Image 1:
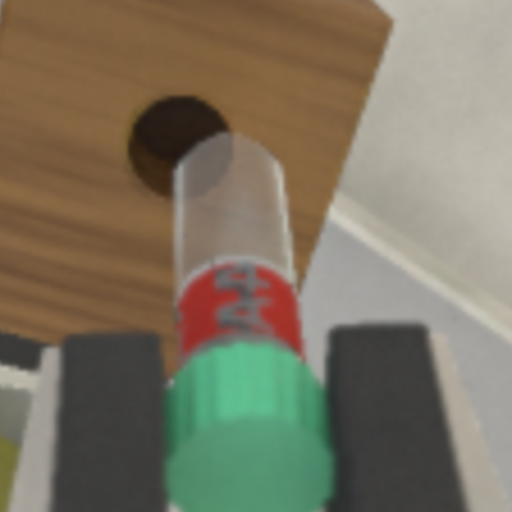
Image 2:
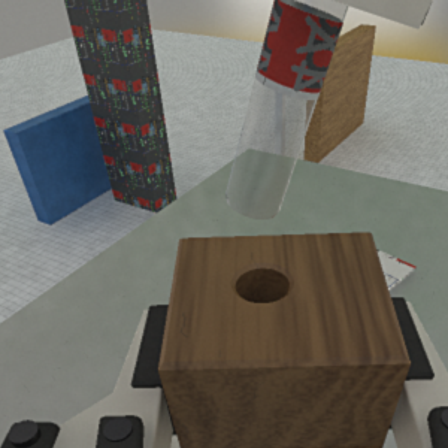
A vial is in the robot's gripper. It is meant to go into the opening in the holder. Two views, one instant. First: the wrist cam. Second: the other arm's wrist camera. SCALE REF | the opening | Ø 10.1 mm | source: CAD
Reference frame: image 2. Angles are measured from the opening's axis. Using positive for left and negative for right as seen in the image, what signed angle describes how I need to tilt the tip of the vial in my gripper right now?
-18°
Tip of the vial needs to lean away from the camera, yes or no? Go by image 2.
Yes
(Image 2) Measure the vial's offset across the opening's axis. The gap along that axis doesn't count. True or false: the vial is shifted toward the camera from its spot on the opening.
False
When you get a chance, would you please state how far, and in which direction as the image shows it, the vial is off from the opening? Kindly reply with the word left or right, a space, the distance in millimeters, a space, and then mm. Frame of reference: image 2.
left 1.5 mm
